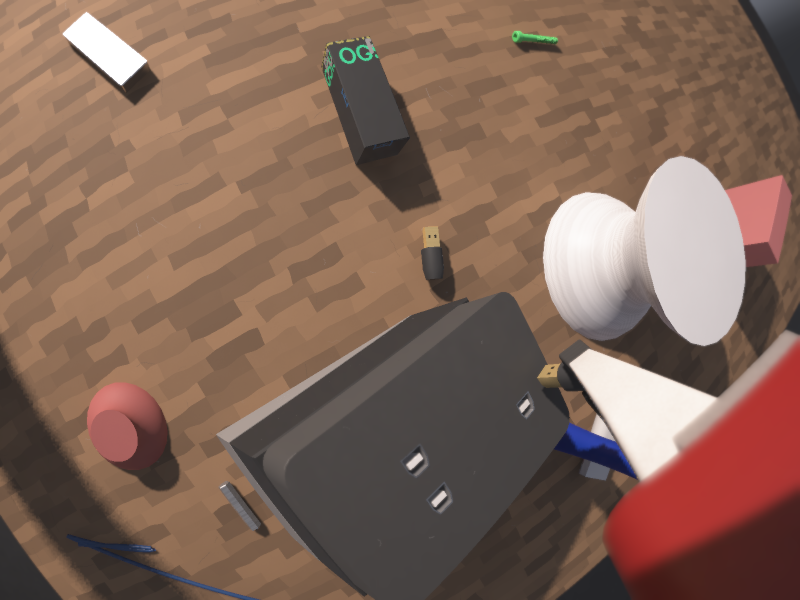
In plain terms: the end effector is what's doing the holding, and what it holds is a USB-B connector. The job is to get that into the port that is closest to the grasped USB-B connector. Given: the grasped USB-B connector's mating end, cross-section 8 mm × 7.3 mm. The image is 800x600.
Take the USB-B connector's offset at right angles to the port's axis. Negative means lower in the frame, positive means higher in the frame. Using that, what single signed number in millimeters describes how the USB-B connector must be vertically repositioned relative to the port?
-11.8 mm
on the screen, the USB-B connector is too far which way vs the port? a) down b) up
b
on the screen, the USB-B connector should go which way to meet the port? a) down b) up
a
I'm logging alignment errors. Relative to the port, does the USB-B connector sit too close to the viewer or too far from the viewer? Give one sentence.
It sits too far from the viewer.
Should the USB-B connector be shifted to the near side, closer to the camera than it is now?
Yes
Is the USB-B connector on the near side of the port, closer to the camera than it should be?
No
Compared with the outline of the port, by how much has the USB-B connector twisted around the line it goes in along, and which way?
Anticlockwise, 9.3°.
